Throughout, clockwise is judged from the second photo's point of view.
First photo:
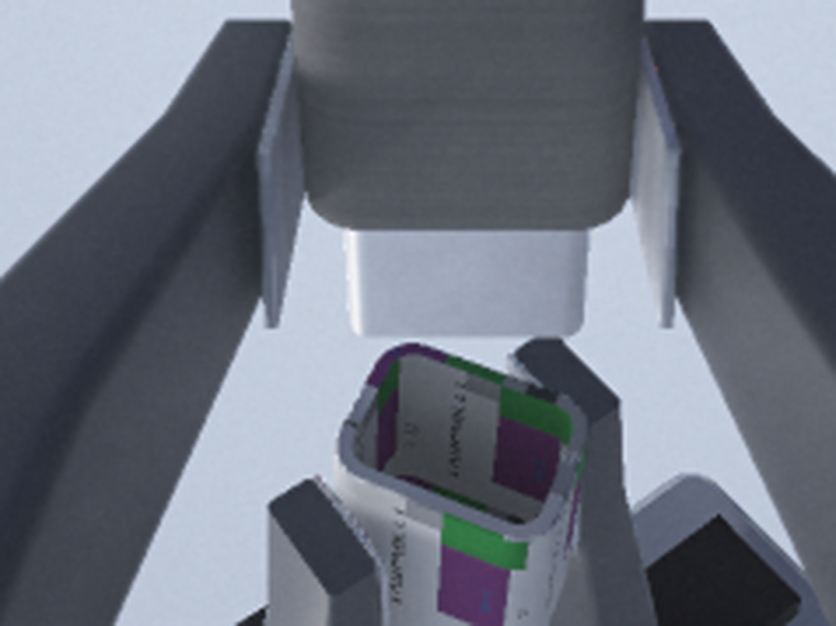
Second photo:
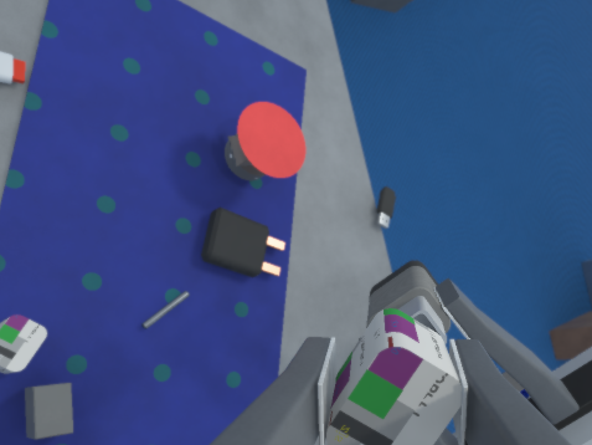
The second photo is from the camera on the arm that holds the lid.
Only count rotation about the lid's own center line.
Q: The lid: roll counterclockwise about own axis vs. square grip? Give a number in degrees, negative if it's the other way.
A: -32

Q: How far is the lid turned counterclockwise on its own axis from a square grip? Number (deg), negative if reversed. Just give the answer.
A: -32
